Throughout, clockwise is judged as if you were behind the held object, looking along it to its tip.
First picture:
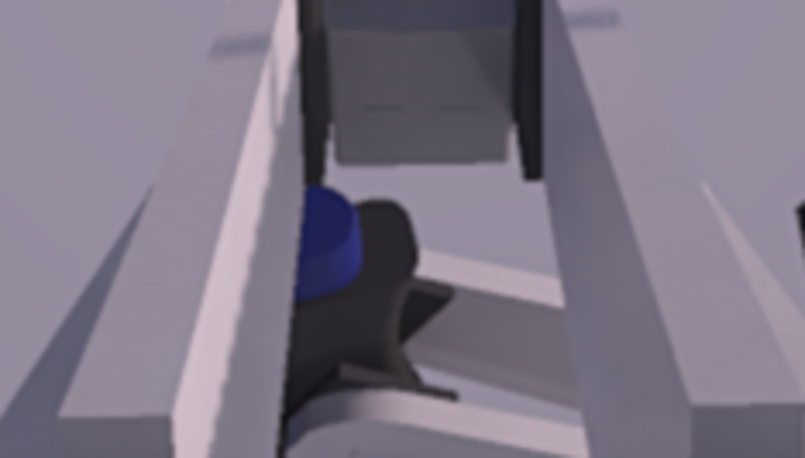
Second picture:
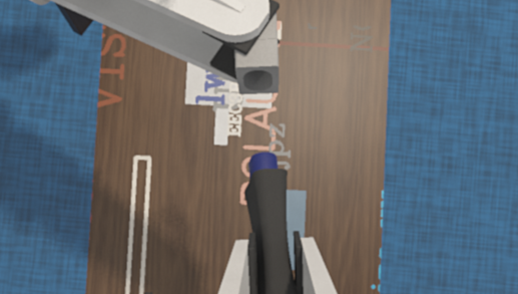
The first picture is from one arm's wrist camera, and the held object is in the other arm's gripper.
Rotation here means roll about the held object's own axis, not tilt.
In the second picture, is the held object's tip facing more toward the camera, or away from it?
Away
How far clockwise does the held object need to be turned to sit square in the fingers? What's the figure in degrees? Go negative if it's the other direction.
-13
